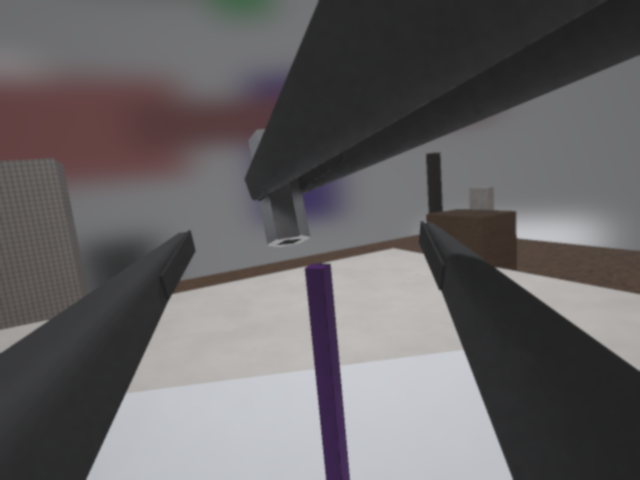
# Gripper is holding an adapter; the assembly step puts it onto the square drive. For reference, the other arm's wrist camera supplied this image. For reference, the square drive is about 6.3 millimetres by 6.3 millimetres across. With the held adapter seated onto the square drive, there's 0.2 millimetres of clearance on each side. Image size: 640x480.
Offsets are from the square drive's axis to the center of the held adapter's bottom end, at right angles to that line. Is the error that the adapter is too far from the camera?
Yes

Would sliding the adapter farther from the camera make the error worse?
Yes

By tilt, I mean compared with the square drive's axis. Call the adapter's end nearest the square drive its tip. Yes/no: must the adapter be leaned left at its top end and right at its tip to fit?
no

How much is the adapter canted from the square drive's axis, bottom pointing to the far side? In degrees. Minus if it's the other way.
-20.3

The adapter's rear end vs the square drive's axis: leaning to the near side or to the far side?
far side

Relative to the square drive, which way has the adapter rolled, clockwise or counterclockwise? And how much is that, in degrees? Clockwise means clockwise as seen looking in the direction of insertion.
clockwise, 26.5°

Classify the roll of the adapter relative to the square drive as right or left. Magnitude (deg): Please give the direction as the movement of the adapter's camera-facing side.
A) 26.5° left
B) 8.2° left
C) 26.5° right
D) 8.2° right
A

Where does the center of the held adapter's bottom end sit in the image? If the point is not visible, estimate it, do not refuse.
(289, 241)

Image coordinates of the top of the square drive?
(317, 265)

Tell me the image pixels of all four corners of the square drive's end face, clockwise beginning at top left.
(303, 268), (313, 263), (331, 263), (322, 268)

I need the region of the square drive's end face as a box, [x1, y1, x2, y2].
[303, 263, 331, 268]

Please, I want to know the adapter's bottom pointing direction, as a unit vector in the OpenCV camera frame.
[0.20, 0.96, -0.19]

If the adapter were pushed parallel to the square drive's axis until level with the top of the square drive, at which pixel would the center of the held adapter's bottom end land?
(291, 260)

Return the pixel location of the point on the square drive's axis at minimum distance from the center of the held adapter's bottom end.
(315, 245)

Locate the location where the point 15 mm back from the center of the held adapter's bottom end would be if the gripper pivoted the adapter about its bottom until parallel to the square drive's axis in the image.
(284, 197)

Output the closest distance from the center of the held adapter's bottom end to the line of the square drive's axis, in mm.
15 mm
